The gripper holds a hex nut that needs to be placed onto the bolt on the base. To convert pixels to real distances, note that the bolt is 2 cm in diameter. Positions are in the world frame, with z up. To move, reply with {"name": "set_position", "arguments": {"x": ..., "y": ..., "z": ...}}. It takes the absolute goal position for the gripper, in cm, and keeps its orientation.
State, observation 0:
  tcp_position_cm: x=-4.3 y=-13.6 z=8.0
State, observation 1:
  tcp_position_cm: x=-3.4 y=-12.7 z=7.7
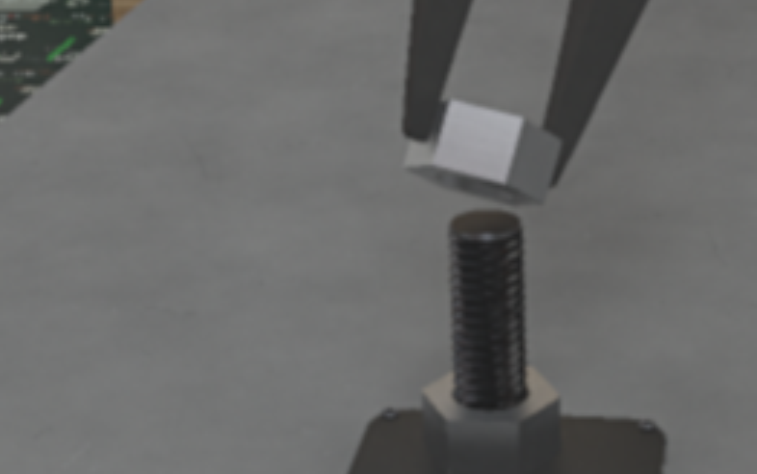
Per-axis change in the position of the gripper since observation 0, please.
x=0.9 y=0.9 z=-0.3
